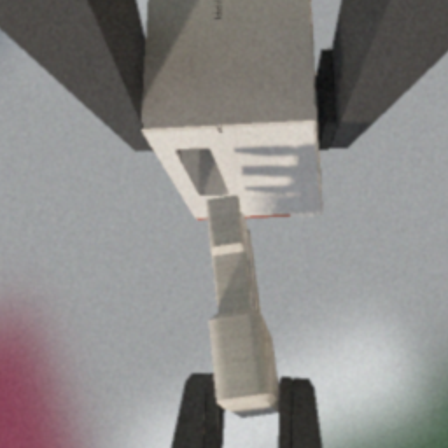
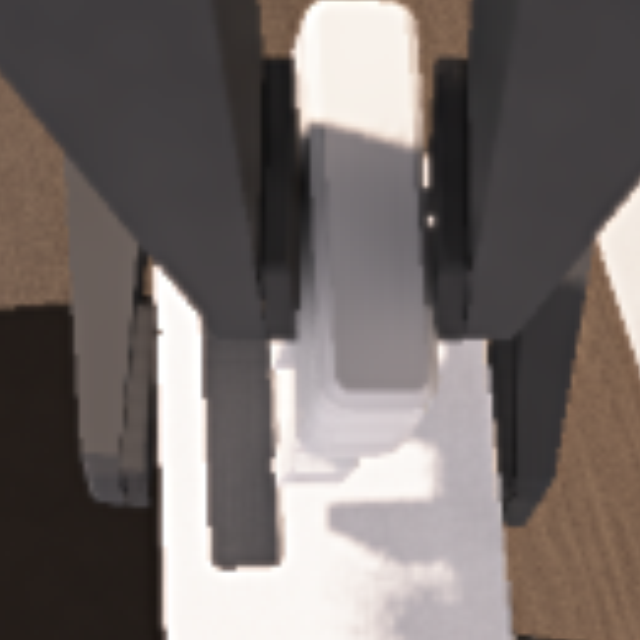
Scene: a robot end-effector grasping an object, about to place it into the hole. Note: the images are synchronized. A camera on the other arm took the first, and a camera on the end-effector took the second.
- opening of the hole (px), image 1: [204, 174]
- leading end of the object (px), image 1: [229, 217]
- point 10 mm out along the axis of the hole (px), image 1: [203, 222]
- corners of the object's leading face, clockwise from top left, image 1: [205, 199], [238, 194], [250, 232], [222, 237]
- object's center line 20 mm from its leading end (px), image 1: [242, 323]
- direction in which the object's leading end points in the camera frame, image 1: [-0.12, -0.88, 0.45]
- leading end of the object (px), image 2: [303, 340]
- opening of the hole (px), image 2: [240, 405]
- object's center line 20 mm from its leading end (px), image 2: [339, 261]
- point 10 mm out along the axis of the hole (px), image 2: [241, 373]
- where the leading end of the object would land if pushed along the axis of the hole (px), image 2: [299, 373]
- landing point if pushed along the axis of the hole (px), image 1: [229, 168]
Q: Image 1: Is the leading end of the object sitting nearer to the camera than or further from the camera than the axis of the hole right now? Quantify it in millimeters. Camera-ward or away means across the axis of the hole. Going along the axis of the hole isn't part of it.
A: 3.5 mm nearer
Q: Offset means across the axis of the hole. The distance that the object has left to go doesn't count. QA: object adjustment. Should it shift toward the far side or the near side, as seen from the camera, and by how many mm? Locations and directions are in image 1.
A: Far side, 3.5 mm
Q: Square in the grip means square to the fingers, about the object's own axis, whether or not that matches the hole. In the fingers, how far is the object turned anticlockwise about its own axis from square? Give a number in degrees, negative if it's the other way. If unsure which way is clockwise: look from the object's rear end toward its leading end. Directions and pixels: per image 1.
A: +3.0
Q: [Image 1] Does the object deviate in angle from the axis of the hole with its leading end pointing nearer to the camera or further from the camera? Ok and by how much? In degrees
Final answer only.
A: 1.3° further
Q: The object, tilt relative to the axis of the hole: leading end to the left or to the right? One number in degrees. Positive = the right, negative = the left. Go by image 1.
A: -6.6
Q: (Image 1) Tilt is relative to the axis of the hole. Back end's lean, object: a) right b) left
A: a
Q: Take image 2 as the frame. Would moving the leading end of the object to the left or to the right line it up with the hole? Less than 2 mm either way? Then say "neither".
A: left
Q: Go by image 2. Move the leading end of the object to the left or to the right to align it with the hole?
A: left
